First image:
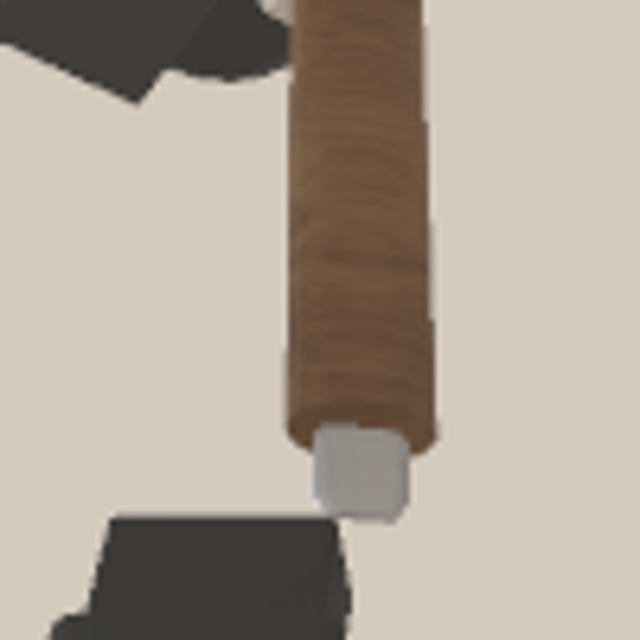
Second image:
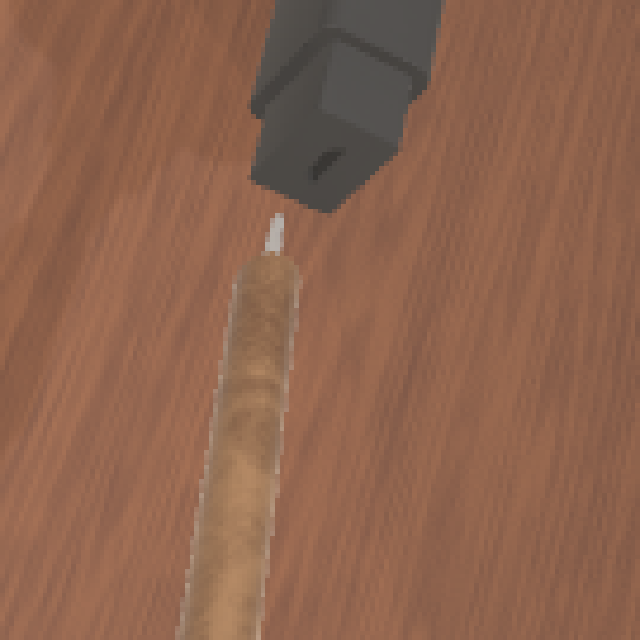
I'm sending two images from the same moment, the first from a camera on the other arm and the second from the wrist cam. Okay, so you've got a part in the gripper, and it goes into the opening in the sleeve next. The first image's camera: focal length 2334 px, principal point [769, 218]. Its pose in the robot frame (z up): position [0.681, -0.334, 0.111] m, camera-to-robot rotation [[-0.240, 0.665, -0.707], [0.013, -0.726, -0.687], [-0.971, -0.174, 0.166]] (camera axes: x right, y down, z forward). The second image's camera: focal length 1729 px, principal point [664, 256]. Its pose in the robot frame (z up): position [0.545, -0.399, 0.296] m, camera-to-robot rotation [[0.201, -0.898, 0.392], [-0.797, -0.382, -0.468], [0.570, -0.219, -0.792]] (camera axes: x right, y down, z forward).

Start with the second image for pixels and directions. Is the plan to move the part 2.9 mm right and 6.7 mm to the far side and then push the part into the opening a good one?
Not yet. That move goes the wrong way. Swing the part's back end 3.9 deg left and 6.9 deg to the far side, pivoting on its tip. Turn it 17.4 deg clockwise, as seen from its back end. Shift the part 2.9 mm right and 6.7 mm to the near side. Then slide it straight in.
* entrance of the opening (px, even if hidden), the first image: [233, 560]
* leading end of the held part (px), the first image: [362, 517]
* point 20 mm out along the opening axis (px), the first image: [284, 316]
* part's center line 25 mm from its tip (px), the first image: [359, 235]
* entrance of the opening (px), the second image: [323, 164]
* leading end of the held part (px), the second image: [274, 226]
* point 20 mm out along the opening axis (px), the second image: [281, 360]
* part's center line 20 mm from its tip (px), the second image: [249, 410]
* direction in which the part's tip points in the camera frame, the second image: [-0.04, -0.76, 0.65]
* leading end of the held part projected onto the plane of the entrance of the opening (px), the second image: [280, 199]
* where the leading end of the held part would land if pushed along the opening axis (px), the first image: [356, 556]

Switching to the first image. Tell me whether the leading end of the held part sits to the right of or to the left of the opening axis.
right

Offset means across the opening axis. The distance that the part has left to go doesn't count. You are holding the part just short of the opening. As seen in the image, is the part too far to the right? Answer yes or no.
Yes

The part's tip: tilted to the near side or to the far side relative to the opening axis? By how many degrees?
near side, 3.2 deg
